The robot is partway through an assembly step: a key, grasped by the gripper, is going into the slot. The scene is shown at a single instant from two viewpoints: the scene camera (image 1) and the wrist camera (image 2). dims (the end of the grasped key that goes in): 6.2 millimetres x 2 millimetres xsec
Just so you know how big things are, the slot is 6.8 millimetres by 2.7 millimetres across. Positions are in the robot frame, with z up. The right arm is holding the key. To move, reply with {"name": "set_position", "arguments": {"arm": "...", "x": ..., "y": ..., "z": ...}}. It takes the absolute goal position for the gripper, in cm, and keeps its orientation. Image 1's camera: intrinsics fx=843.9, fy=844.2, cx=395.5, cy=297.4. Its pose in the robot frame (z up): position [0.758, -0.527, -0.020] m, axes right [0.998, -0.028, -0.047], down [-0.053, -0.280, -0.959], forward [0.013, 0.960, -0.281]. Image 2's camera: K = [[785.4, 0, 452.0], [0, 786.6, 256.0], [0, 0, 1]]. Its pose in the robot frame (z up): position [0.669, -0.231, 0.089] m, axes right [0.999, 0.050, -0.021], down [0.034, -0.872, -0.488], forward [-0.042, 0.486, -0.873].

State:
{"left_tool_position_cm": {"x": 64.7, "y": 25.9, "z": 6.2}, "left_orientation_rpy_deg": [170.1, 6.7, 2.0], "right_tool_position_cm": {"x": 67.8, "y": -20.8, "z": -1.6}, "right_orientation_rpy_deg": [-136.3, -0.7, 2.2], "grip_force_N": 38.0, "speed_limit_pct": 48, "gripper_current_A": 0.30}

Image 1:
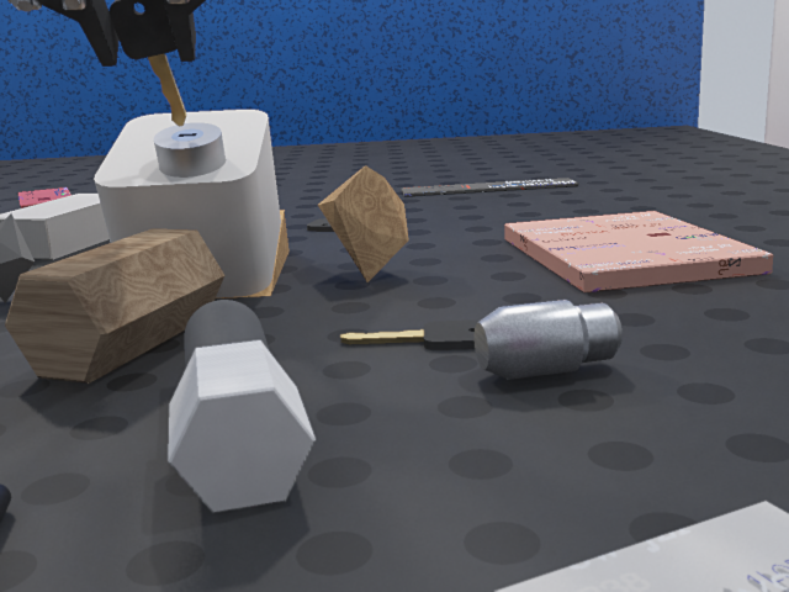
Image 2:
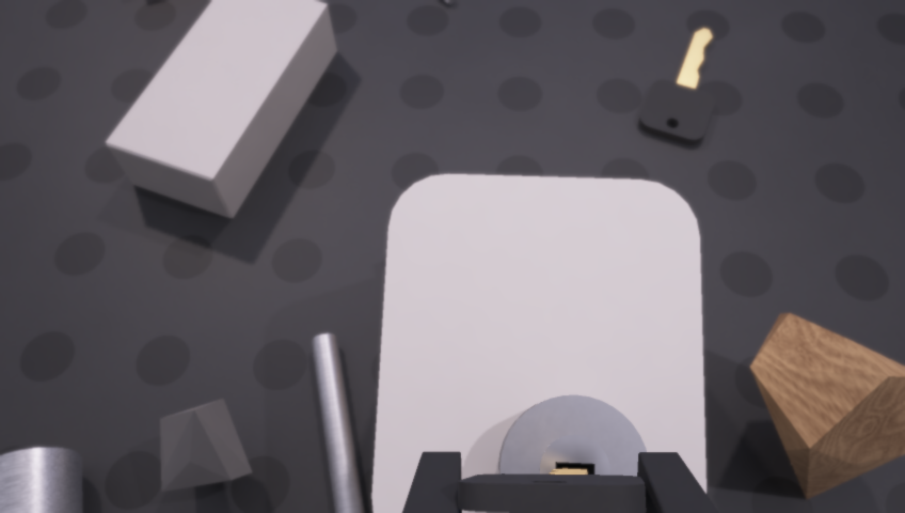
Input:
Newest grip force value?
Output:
38.0 N
